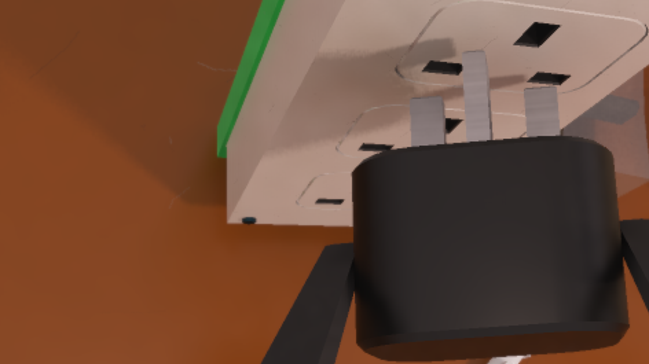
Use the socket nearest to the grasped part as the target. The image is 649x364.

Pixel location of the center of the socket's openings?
x=518, y=53
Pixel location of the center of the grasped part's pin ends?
x=479, y=75
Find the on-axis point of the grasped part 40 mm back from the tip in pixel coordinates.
x=492, y=290
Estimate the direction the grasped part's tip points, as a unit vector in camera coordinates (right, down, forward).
[-0.06, -0.97, 0.22]
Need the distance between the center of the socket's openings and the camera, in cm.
17.0 cm
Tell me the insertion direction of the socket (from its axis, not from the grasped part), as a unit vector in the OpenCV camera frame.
[-0.07, -0.97, 0.23]
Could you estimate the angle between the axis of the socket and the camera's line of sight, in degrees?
66°
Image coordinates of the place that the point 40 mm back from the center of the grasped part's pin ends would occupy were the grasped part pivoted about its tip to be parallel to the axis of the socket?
x=495, y=290
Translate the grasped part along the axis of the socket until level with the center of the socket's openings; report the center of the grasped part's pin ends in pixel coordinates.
x=477, y=58
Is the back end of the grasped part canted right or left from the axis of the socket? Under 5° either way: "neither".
neither
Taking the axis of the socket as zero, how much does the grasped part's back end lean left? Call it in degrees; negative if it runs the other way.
1
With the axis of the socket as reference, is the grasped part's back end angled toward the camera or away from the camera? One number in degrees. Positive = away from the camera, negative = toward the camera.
0
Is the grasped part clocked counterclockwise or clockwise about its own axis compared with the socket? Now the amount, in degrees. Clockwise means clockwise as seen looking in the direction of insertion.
counterclockwise, 27°
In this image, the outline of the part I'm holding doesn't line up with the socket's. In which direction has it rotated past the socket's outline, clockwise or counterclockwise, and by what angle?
Counterclockwise, 27°.
